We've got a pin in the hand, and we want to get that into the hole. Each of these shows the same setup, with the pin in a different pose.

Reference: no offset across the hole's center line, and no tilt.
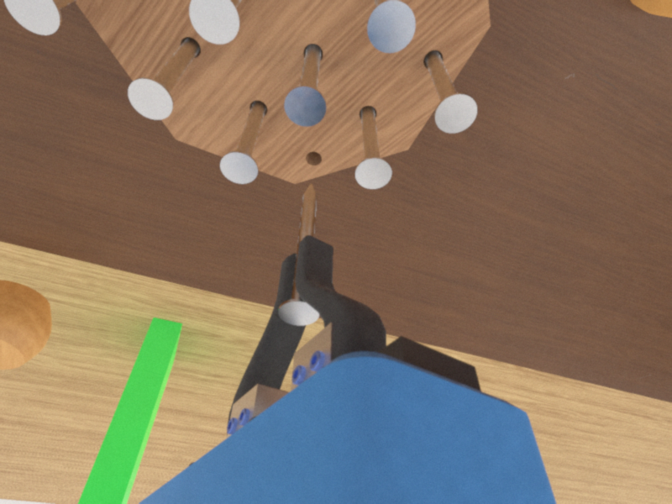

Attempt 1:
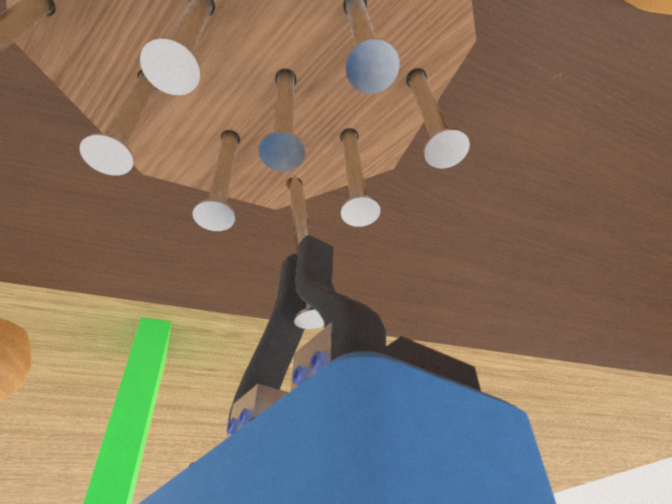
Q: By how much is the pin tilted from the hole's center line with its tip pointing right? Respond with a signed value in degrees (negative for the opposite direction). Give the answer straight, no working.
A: -6.0

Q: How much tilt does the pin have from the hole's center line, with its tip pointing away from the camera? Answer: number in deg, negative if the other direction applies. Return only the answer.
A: -4.3

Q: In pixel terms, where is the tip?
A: (294,175)

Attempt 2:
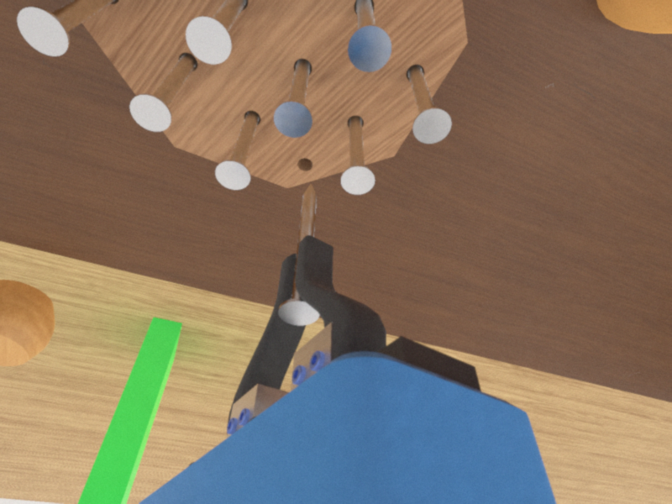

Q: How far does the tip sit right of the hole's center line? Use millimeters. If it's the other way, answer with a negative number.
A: 4

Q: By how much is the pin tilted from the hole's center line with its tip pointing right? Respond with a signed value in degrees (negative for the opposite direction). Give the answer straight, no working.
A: -0.2

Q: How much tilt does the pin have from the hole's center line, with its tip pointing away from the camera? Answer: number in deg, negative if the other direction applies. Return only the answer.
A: 0.3

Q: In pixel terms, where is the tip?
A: (310,184)
